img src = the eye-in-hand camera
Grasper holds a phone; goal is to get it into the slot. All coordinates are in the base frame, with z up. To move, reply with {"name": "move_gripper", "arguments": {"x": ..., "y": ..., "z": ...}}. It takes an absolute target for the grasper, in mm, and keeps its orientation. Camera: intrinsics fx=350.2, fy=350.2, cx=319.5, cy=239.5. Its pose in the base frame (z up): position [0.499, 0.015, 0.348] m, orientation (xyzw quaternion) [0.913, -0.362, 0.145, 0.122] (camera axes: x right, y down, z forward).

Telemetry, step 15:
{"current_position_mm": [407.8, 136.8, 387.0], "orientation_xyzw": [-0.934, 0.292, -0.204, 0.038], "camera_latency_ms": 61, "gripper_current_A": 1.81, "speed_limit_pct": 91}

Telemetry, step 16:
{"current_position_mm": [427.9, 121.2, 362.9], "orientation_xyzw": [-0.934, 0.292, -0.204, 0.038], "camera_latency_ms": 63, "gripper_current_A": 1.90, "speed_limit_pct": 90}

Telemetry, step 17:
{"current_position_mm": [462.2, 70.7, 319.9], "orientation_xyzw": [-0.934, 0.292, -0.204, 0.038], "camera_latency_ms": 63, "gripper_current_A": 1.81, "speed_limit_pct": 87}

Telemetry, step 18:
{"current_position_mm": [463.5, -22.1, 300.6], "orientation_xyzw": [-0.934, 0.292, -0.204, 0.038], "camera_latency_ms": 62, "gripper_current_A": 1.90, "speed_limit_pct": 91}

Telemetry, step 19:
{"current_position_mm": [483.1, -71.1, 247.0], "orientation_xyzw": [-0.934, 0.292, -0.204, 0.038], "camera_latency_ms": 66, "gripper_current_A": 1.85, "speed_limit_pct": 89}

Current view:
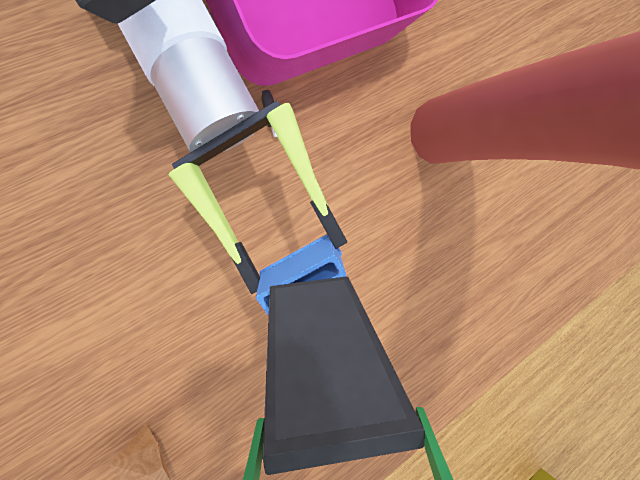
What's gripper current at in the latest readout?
1.85 A

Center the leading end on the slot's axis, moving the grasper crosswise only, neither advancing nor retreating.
{"name": "move_gripper", "arguments": {"x": 476.6, "y": -70.5, "z": 244.5}}
